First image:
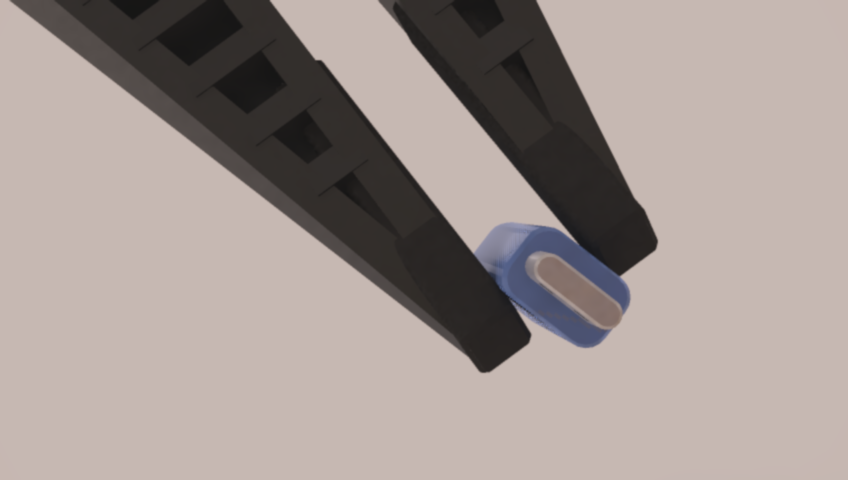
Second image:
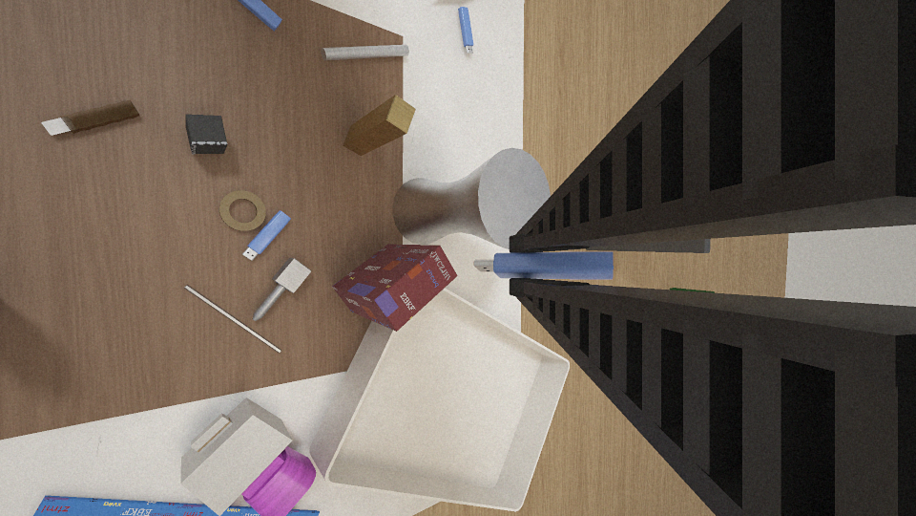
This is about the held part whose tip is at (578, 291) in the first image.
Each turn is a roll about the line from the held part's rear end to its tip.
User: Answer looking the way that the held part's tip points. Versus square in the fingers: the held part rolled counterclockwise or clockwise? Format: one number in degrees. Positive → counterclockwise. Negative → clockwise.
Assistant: -16
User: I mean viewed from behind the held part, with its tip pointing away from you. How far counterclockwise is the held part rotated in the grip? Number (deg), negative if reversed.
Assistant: -16
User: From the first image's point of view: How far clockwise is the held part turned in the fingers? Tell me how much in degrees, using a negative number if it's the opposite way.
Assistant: -16
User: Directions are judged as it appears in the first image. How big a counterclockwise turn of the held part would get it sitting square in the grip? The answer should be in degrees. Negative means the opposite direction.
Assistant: -16
